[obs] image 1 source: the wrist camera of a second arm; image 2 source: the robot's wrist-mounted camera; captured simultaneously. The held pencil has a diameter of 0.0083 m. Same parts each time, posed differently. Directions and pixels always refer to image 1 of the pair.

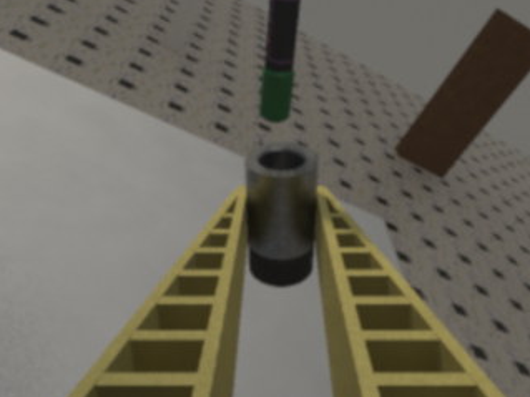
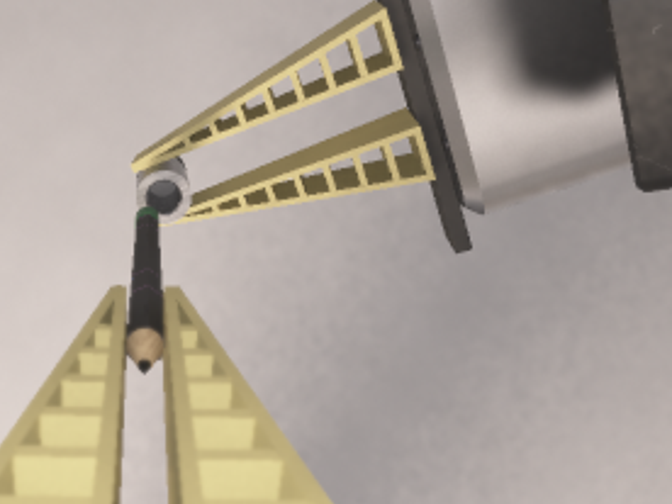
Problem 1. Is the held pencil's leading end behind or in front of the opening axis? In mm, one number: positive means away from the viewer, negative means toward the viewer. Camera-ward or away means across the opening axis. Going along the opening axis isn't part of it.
7
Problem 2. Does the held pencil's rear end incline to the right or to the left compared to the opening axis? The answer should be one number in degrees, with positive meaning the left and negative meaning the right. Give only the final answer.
-5
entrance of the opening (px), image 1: [281, 158]
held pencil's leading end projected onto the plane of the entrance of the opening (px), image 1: [274, 146]

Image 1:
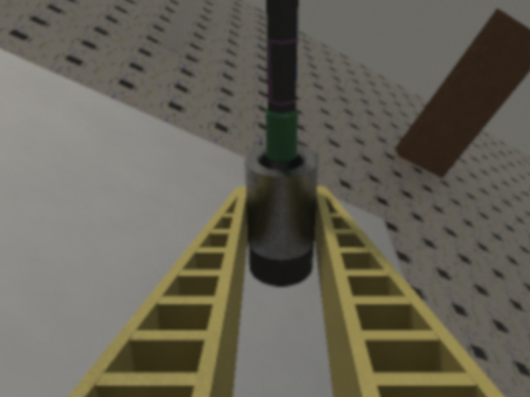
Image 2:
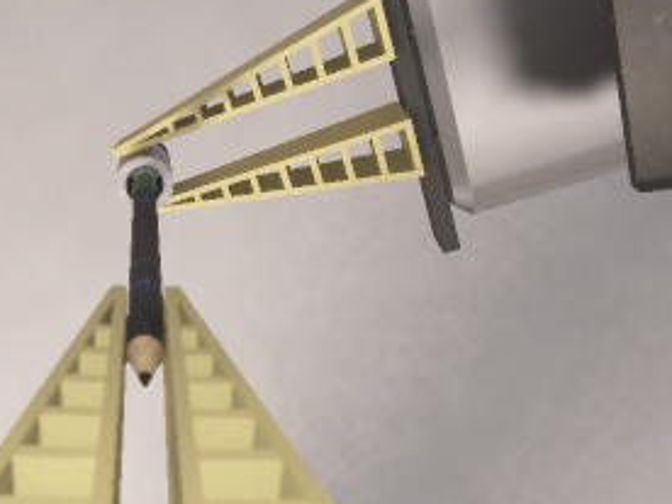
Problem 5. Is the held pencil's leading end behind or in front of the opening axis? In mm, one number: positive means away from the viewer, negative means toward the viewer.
0
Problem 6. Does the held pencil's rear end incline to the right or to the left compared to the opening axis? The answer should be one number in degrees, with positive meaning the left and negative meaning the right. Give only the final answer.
0
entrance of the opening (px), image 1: [281, 158]
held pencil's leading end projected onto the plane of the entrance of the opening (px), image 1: [281, 158]

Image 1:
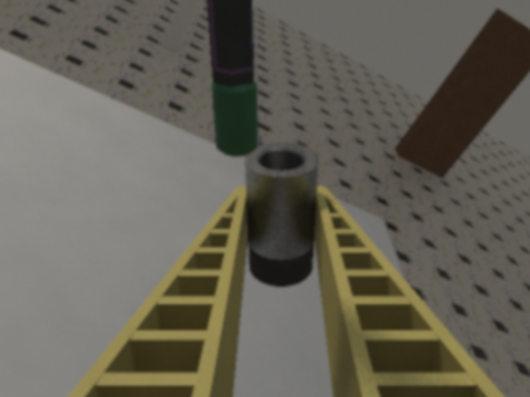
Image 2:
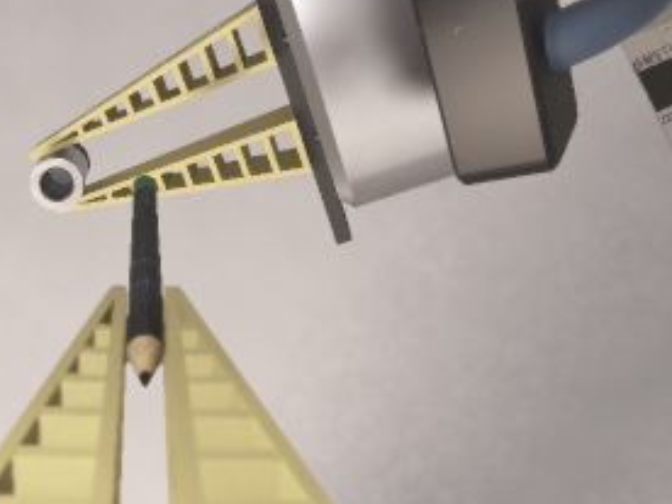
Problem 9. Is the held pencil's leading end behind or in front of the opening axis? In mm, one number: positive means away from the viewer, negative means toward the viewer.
-32
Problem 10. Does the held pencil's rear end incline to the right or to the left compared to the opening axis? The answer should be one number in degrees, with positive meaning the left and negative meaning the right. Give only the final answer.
0
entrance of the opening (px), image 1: [281, 158]
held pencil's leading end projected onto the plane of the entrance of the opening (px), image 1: [241, 227]

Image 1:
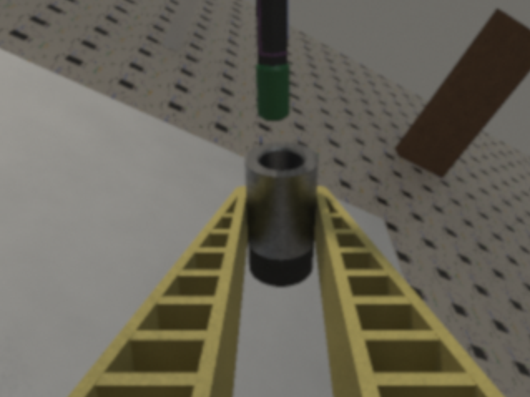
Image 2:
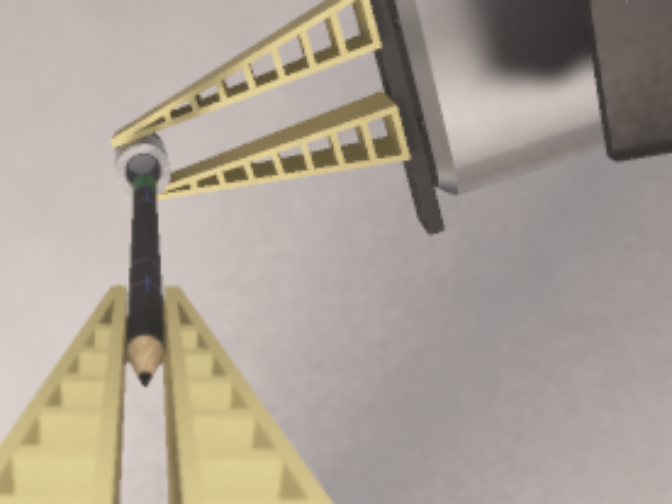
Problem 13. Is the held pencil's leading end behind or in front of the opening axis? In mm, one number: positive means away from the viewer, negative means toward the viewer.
1
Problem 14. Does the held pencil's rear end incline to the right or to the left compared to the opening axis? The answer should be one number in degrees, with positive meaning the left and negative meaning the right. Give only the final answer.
0
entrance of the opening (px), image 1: [281, 158]
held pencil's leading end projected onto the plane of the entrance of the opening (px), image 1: [273, 157]

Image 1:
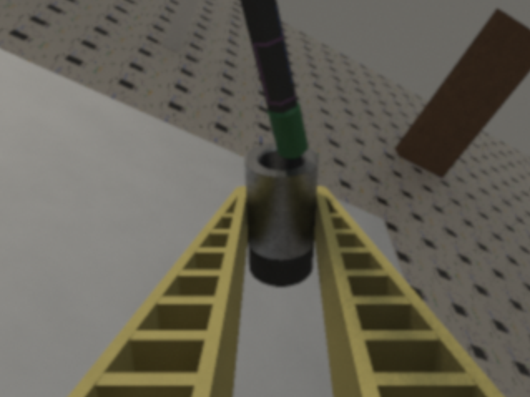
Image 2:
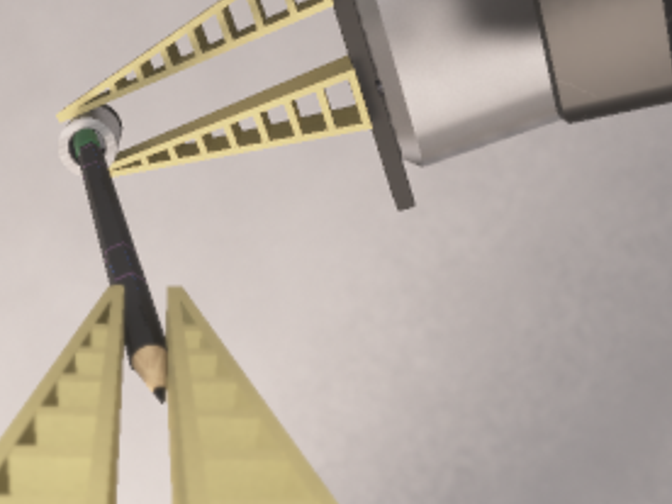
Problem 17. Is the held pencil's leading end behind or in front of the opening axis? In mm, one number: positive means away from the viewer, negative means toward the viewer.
-1
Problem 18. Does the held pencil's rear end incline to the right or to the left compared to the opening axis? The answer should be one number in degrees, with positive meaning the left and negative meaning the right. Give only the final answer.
12
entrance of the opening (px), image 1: [281, 158]
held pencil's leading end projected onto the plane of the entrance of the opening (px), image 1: [293, 160]

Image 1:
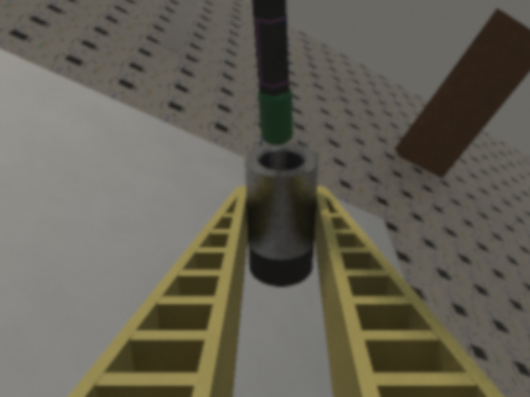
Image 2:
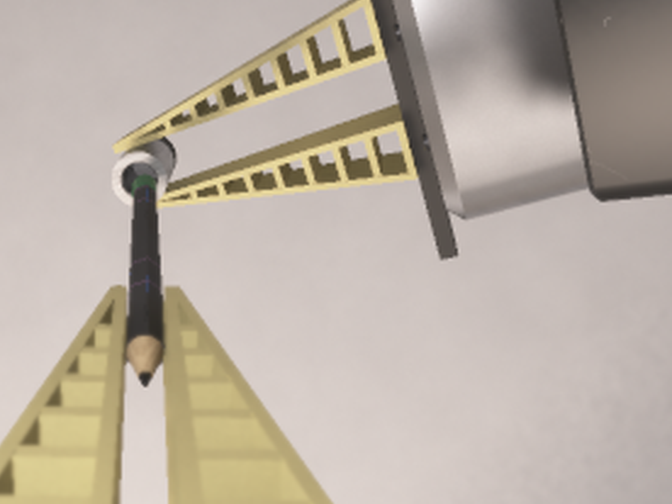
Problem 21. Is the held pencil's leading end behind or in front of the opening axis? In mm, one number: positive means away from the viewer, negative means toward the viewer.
-3
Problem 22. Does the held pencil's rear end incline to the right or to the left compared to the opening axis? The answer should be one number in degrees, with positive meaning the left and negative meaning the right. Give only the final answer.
3
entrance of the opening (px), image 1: [281, 158]
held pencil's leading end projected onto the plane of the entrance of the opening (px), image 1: [277, 163]
